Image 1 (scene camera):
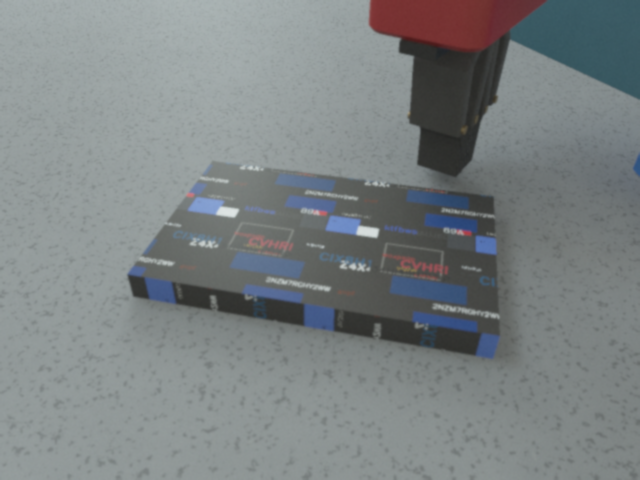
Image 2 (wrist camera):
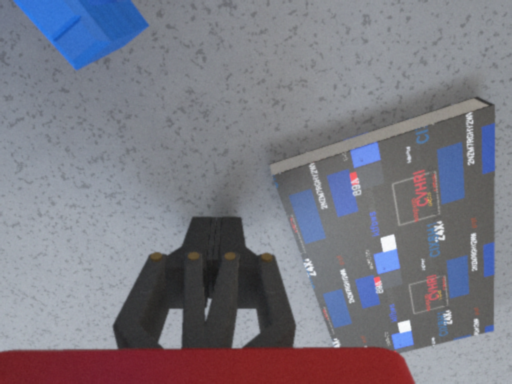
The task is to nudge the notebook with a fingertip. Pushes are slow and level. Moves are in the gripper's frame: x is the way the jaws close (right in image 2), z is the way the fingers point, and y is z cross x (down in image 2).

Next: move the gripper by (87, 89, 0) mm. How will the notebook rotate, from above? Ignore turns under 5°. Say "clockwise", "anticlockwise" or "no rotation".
anticlockwise

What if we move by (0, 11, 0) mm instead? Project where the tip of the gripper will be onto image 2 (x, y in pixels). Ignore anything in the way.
(217, 252)
